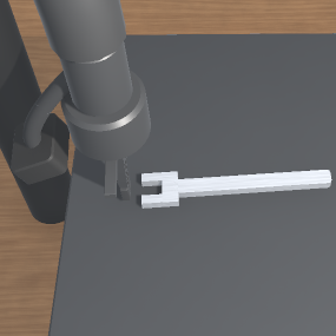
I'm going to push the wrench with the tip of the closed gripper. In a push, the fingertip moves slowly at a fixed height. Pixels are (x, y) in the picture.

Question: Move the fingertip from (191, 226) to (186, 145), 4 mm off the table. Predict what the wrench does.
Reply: It slides, and turns clockwise by about 35° (seen from above).
